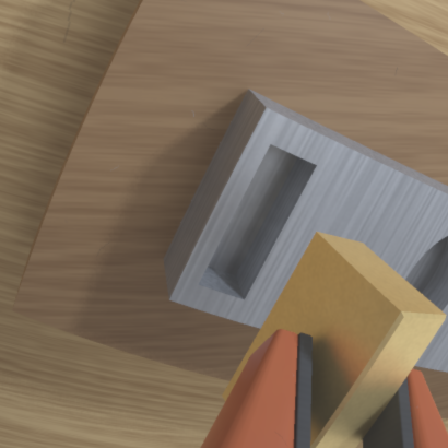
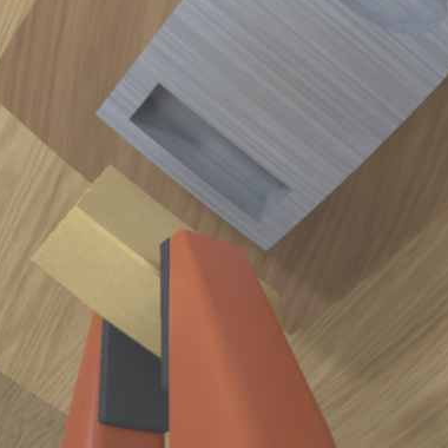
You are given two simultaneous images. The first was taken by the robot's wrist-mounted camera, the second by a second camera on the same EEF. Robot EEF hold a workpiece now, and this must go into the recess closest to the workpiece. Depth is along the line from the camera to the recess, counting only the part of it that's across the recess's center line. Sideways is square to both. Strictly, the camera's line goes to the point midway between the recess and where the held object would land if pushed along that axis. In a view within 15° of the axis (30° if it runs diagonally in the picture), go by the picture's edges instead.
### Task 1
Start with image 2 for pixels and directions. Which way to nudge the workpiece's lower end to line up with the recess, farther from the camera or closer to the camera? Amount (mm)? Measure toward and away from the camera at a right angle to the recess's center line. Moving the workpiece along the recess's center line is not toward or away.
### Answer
1 mm closer
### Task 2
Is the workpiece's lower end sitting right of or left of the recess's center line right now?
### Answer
right
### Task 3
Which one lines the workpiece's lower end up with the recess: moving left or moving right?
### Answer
left
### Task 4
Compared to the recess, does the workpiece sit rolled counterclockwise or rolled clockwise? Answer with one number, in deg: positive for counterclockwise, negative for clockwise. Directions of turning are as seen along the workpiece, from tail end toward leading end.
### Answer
0
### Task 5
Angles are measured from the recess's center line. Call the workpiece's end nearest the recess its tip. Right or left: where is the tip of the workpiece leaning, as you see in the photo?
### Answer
left
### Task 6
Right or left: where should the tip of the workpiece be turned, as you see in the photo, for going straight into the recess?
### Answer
right
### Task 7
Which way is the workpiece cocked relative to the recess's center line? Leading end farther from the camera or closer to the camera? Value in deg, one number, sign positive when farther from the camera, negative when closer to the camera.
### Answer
+16
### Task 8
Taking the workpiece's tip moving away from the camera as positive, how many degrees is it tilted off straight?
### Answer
16°
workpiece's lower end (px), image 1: (288, 321)
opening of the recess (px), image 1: (256, 226)
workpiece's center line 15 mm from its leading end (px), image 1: (332, 372)
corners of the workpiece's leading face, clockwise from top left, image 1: (315, 232), (357, 243), (267, 391), (224, 391)
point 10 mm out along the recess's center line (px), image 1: (265, 245)
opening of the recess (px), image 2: (209, 155)
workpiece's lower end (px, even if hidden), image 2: (174, 253)
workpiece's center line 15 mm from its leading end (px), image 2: (164, 289)
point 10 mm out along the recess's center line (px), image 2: (198, 175)
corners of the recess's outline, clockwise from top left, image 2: (158, 82), (292, 190), (257, 223), (128, 119)
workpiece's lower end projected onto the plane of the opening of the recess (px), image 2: (220, 165)
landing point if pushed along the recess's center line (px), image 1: (249, 238)
